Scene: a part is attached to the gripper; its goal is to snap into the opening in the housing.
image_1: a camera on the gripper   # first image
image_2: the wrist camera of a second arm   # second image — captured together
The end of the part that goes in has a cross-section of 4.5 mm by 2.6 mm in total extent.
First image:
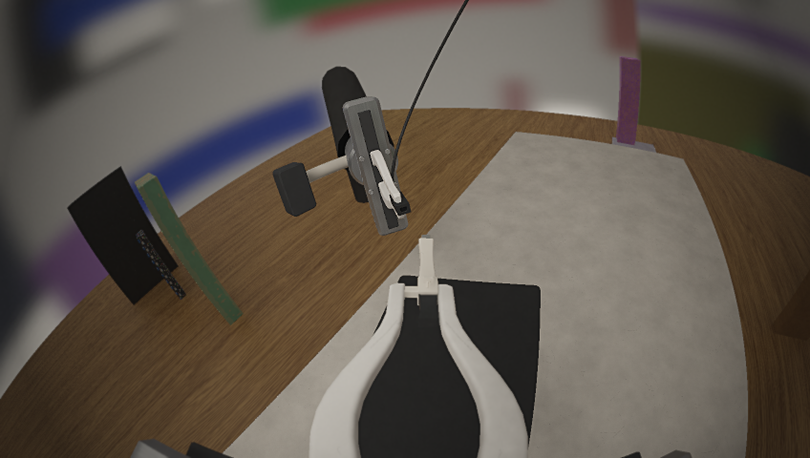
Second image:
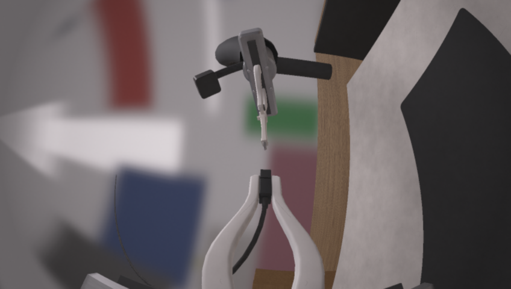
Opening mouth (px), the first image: (403, 209)
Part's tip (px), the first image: (425, 235)
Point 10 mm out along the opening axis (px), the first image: (407, 215)
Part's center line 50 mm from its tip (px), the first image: (427, 296)
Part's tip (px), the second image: (265, 149)
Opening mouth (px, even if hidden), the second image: (265, 174)
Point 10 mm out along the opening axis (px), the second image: (265, 166)
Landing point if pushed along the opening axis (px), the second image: (264, 177)
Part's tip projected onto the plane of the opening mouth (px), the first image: (407, 208)
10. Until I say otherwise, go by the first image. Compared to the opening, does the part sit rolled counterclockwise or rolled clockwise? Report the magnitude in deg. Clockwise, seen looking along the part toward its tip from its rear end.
Hard to tell from this view: probably between 28.0° clockwise and 8.0° counterclockwise. I'd look again from closer, or from another side.
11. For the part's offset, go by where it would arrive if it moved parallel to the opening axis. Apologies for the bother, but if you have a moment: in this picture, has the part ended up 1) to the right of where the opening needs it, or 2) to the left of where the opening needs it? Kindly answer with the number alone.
1
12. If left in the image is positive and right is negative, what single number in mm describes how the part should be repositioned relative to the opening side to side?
+3 mm
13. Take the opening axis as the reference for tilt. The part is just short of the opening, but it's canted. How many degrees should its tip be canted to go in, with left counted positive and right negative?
+16.6°
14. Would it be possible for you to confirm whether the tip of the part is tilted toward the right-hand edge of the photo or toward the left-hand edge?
It is tilted toward the right-hand edge.
